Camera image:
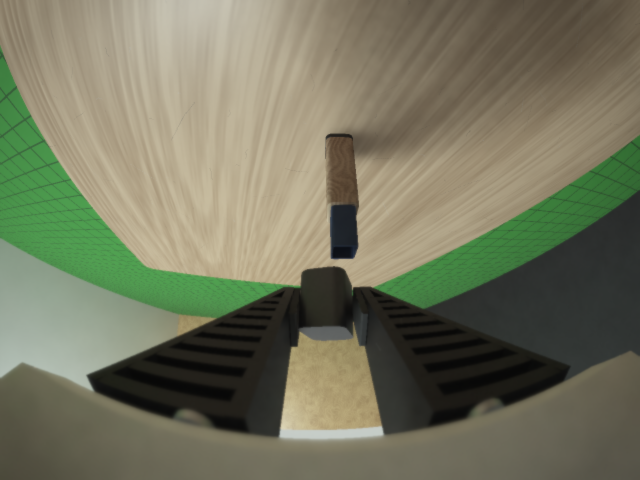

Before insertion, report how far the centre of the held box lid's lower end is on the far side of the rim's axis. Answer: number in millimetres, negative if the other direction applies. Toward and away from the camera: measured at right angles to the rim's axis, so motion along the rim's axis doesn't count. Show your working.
Leading end at (328, 280), rim at (343, 252)
Gap along the axis ≈ 13.0 mm
Pushed straight on, it lands at (327, 249)
Its miss has a component of 3.7 px nearer to the camera
Scale that way ≈ 0.83 px/mm
Offset = 3.7 / 0.83 = 4.5 mm
So: -4.5
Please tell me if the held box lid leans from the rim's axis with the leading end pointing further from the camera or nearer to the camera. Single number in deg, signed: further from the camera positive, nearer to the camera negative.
10
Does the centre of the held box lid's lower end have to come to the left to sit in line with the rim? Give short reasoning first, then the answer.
Leading end at (328, 280), rim at (343, 252)
Gap along the axis ≈ 13.0 mm
Pushed straight on, it lands at (327, 249)
Its miss has a component of 16.2 px to the left
Scale that way ≈ 2.39 px/mm
Offset = 16.2 / 2.39 = 6.8 mm
So: no
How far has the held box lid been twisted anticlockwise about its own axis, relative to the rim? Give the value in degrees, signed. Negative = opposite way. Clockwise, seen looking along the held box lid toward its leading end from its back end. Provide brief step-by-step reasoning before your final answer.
Across its leading end, its midline runs from (307, 282) to (349, 278)
Matched to the rim, that would run from (306, 279) to (349, 280)
So it's rolled about 16° anticlockwise
So: 16
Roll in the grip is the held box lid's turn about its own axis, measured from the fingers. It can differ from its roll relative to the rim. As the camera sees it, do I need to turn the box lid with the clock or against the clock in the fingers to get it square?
with
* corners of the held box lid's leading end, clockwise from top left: (297, 269), (343, 264), (353, 289), (316, 292)
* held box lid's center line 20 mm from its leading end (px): (327, 329)
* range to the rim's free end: 11.1 cm
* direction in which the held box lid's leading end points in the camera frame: [0.02, -0.83, 0.55]
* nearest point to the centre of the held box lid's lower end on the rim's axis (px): (344, 282)
